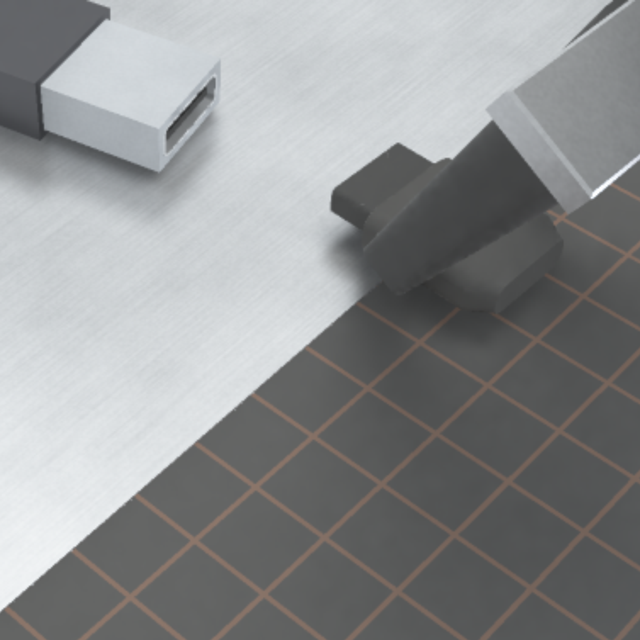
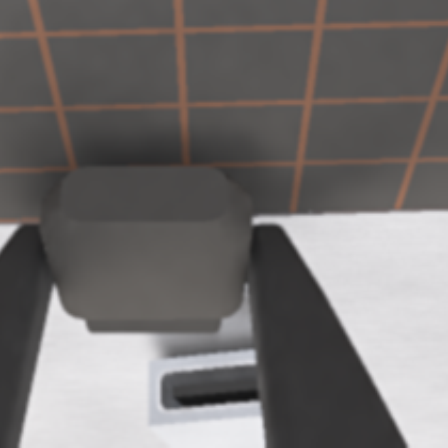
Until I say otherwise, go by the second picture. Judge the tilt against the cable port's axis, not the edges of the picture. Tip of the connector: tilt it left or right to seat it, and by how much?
Right by 15°

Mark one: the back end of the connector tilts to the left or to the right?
right
